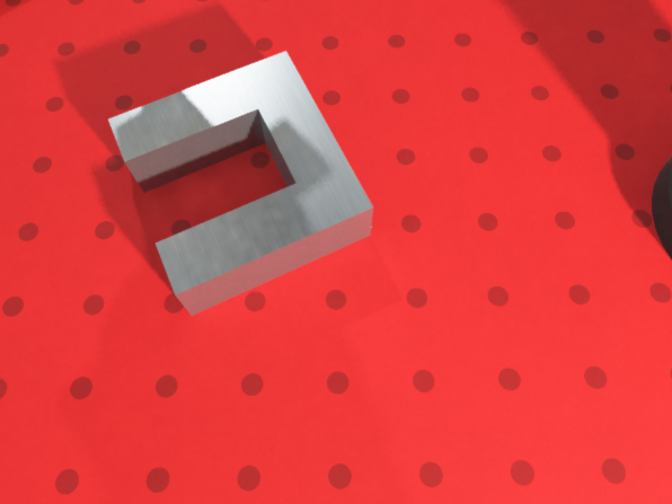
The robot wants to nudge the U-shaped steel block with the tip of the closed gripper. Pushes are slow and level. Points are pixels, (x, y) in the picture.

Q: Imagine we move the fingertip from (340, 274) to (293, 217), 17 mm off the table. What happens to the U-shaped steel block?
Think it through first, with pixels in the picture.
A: In the picture, it goes mostly up.
The center of mass is at (253, 172).
The push's line passes through the center of mass.
Pushing up, through the center of mass, slides it with almost no turn.
Answer: It slides along with almost no turn.
